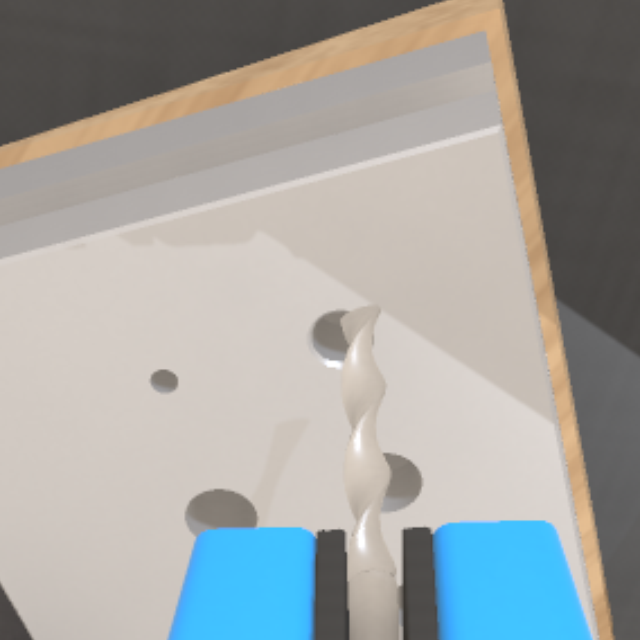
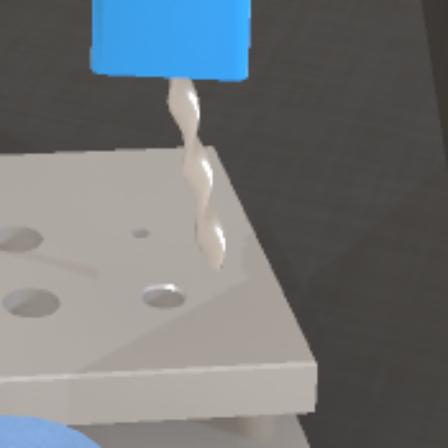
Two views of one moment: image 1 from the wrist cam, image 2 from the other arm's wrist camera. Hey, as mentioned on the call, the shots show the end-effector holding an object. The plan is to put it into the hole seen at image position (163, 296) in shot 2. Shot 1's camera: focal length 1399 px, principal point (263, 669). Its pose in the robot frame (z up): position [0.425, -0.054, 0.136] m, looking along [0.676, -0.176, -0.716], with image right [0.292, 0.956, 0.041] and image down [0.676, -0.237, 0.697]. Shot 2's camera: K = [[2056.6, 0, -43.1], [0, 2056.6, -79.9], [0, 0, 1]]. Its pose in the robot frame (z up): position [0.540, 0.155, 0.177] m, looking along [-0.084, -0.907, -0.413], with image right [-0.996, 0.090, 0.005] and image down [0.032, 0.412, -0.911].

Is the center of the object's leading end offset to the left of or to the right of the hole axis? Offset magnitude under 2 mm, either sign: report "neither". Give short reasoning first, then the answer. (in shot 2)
Leading end at (214, 263), hole at (163, 296)
Gap along the axis ≈ 6.3 mm
Pushed straight in, it lands at (212, 307)
Its miss has a component of 49.7 px right
Scale that way ≈ 7.87 px/mm
Offset = 49.7 / 7.87 = 6.3 mm
Final answer: Right

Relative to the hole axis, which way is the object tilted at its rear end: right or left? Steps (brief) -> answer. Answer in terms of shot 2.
Leading end at (214, 263)
20 mm back along its center line: (187, 121)
If it were straight, that would be at (221, 118)
The difference has a component of 33.8 px left
At about 8.18 px/mm, that's 33.8 / 8.18 = 4.1 mm
Its rear end leans asin(4.1 / 20) = 12° that way, so its leading end points right
Final answer: Left

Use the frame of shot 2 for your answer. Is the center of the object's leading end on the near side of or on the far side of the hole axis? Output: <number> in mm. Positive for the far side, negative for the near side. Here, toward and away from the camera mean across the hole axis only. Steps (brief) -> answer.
Shot 2: leading end at (214, 263), hole at (163, 296)
Shot 1: leading end at (360, 315), hole at (340, 339)
Let g be the gap along the axis, d the offset away from shot 2's camera, and s the offset to the right in shot 2
s ≈ 6.3 mm
In shot 2 it looks 4.5 mm out along the axis: 0.87 g + 0.49 d - 0.01 s = 4.5
In shot 1 it looks 1.7 mm across the axis (right is positive): -1.0 d - 0.05 s = 1.7
Solving: g = 6.4 mm, d = -2.0 mm
Final answer: -2.0

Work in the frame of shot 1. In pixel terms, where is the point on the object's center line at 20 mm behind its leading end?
(368, 498)

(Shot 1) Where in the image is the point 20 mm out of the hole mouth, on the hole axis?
(339, 475)

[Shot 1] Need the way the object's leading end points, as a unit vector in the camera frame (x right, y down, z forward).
[0.01, -0.84, 0.54]

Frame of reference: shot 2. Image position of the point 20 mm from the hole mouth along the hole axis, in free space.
(168, 155)

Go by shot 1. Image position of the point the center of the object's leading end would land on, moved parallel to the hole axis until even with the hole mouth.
(360, 276)

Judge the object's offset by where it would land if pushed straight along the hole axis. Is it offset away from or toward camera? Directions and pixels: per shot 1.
Toward
